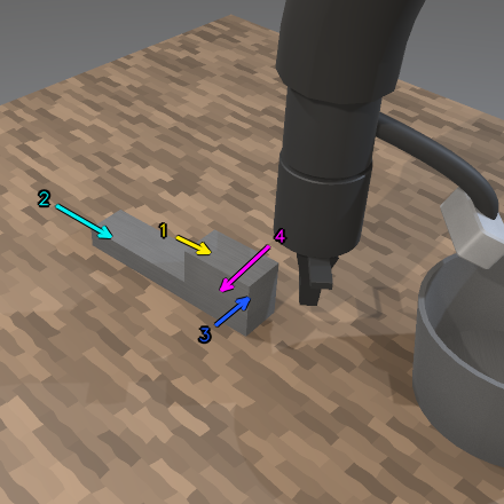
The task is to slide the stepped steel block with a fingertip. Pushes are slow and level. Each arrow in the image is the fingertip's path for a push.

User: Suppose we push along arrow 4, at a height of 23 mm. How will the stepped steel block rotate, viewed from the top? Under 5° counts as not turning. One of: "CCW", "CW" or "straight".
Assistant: CW
